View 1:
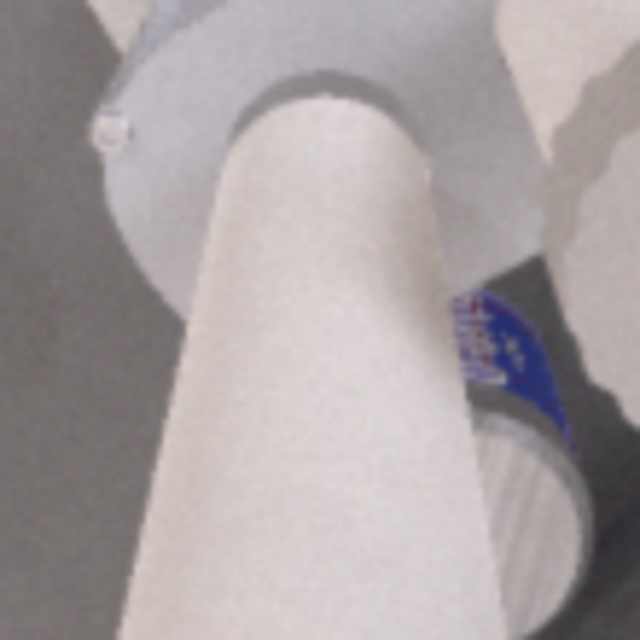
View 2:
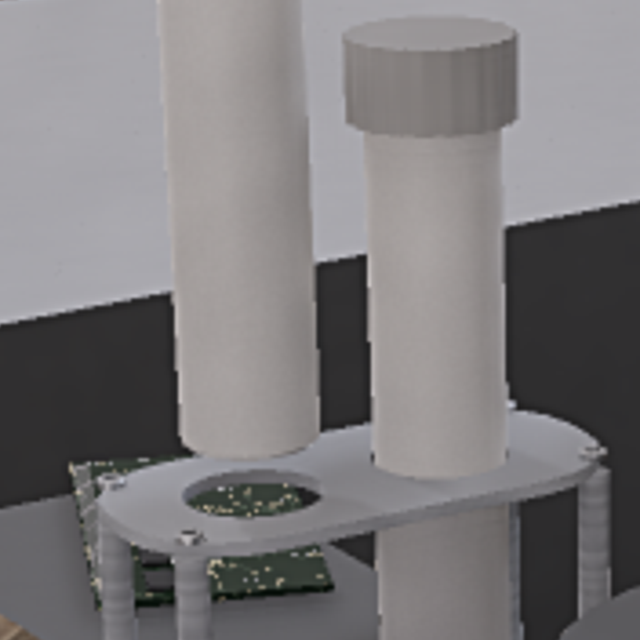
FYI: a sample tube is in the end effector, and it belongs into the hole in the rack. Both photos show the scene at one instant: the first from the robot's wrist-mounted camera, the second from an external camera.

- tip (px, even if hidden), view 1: (324, 195)
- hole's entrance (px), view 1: (326, 170)
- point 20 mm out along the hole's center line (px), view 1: (324, 241)
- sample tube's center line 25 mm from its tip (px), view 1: (322, 296)
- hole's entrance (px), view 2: (253, 493)
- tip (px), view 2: (251, 441)
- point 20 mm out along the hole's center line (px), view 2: (248, 366)
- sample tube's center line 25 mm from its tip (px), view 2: (243, 280)
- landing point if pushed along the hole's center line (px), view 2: (253, 492)
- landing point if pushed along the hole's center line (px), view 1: (325, 168)

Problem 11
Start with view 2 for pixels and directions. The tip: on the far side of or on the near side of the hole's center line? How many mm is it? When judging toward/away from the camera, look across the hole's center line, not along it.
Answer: 0.2 mm to the far side

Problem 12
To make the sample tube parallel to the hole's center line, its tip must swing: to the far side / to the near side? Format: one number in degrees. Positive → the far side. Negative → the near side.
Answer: 0

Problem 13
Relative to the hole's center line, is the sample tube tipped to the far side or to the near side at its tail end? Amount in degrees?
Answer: 0 degrees
